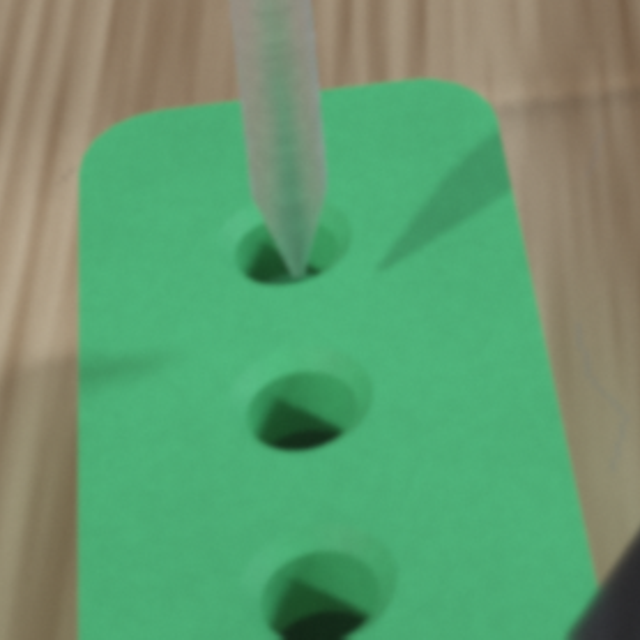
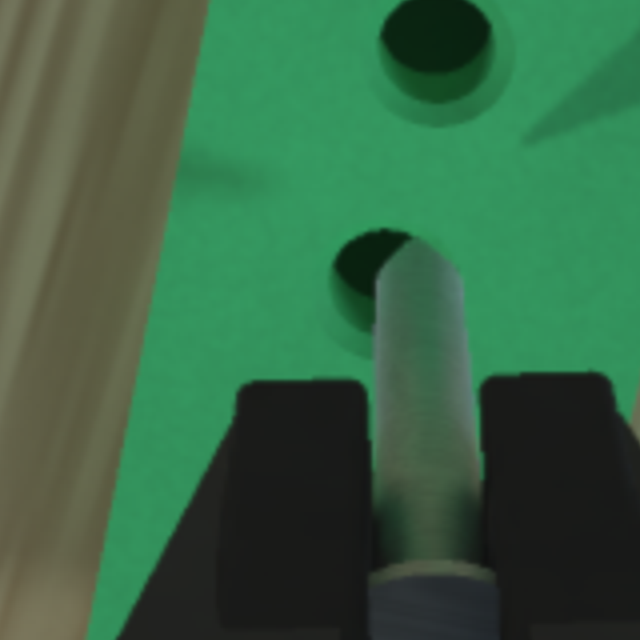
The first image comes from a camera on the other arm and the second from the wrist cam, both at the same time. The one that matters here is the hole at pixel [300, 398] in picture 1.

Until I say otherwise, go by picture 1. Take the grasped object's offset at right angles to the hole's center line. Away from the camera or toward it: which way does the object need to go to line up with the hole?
toward

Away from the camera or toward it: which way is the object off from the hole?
away

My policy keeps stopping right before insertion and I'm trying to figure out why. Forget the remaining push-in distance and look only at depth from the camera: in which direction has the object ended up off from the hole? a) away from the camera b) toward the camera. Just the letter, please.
a

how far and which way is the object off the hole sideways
0.6 mm right

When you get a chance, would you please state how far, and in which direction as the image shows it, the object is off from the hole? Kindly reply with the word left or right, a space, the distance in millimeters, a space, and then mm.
right 0.6 mm

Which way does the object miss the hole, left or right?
right
